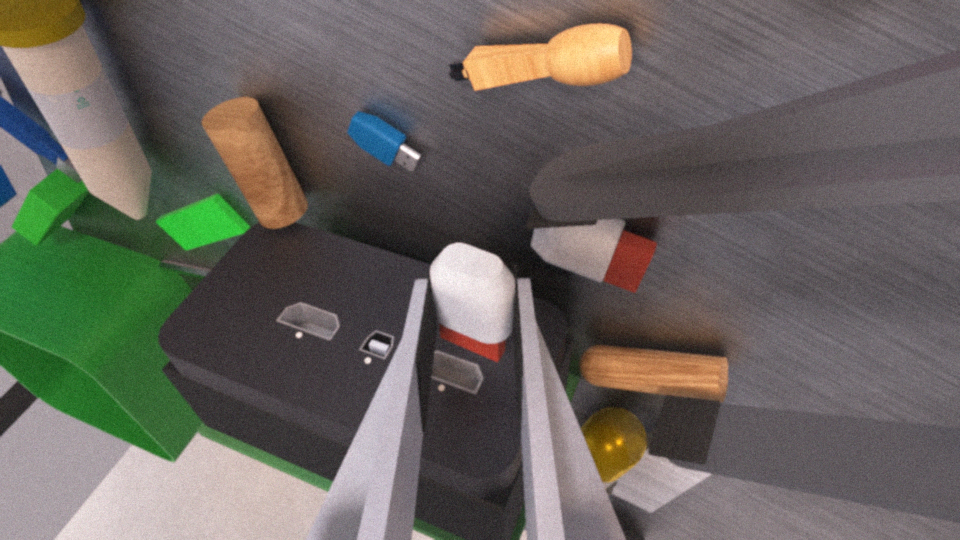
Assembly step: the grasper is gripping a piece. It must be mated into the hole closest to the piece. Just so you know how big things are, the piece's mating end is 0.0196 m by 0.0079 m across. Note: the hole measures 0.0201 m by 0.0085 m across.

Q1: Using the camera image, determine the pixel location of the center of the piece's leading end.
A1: [475, 340]

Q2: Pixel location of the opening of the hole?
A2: [451, 370]

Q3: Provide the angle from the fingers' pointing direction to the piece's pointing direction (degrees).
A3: 73°

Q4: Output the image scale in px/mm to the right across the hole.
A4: 3.1

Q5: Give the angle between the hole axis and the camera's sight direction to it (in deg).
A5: 31°

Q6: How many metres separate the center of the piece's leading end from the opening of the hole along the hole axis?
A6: 0.0148 m

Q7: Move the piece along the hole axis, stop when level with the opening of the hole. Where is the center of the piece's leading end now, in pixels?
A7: [476, 366]

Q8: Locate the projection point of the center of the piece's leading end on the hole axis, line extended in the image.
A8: [447, 344]

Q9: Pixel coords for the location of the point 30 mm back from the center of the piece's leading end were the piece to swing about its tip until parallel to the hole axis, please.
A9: [470, 277]

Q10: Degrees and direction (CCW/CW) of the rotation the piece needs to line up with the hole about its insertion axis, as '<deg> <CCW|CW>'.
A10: 5 CCW

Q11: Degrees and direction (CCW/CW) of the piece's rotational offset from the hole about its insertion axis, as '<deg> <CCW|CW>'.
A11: 5 CW

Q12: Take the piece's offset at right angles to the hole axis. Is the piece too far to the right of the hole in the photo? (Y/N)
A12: Y

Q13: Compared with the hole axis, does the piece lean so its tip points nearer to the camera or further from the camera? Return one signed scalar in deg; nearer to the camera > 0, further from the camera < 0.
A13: +1

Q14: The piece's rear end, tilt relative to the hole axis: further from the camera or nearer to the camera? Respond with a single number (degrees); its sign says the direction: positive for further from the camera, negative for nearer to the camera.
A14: +1
